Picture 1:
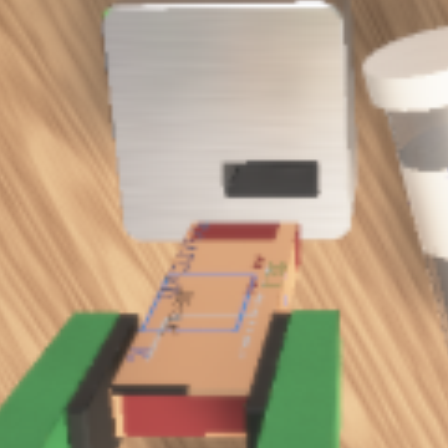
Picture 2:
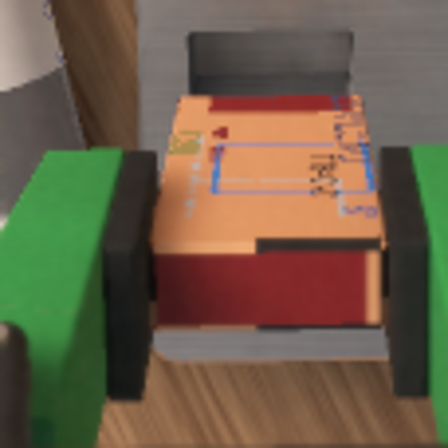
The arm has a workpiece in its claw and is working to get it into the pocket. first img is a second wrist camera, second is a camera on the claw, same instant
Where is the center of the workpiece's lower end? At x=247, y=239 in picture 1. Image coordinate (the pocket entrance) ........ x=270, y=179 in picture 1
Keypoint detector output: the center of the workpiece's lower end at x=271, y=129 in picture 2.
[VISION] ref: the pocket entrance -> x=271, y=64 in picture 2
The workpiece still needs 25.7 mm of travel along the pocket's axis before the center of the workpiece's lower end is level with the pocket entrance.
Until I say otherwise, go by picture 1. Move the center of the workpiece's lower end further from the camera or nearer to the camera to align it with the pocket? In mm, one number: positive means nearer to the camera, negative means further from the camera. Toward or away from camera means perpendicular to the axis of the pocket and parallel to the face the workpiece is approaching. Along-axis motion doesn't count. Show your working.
Tip at x=247, y=239, pocket at x=270, y=179
Gap along the axis ≈ 25.7 mm
Pushed straight in, it lands at x=269, y=172
Its miss has a component of 6.7 px nearer to the camera
Scale that way ≈ 4.96 px/mm
Offset = 6.7 / 4.96 = 1.4 mm
=> -1.4
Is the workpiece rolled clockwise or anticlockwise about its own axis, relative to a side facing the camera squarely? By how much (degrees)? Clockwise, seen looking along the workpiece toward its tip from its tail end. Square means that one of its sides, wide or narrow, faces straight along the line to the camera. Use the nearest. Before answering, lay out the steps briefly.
Across its tip, its midline runs from x=196, y=240 to x=297, y=239
Square to the camera, that would run from x=198, y=223 to x=295, y=256
So it's rolled about 22° anticlockwise
=> 22 degrees anticlockwise
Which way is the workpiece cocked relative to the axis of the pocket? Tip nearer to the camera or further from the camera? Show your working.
Tip at x=247, y=239
30 mm back along its center line: x=209, y=342
If it were straight, that would be at x=210, y=349
The difference has a component of 6.6 px nearer to the camera
At about 6.54 px/mm, that's 6.6 / 6.54 = 1.0 mm
Its tail end leans asin(1.0 / 30) = 2° that way, so its tip points further from the camera
=> Further
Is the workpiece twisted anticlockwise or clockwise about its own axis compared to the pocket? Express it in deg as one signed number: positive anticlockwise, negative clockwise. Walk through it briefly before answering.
Across its tip, its midline runs from x=196, y=240 to x=297, y=239
Matched to the pocket, that would run from x=196, y=240 to x=297, y=239
So it's rolled about 0°
=> 0
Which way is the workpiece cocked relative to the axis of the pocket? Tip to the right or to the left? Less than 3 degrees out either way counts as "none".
none
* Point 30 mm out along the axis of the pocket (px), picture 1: x=244, y=261
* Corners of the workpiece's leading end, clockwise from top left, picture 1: x=195, y=223, x=296, y=223, x=298, y=255, x=197, y=256
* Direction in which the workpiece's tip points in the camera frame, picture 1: [0.01, -0.26, 0.97]
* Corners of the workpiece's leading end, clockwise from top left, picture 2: x=184, y=101, x=356, y=98, x=356, y=157, x=186, y=159
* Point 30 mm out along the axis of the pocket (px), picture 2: x=269, y=123
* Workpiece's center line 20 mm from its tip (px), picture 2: x=270, y=188
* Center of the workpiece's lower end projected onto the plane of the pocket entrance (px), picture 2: x=272, y=78
